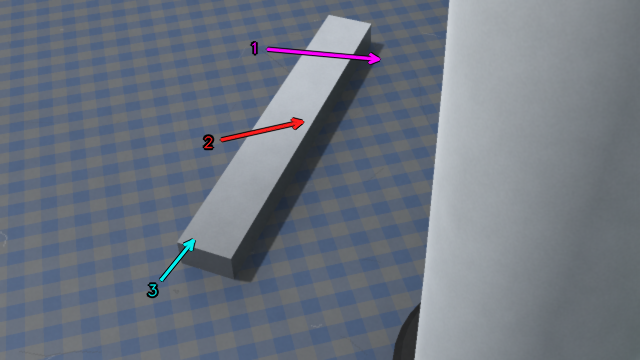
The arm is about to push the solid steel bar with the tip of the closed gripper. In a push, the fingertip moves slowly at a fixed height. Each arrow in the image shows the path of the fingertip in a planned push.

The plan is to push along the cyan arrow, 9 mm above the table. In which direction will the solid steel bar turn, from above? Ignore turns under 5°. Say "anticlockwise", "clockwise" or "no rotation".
no rotation
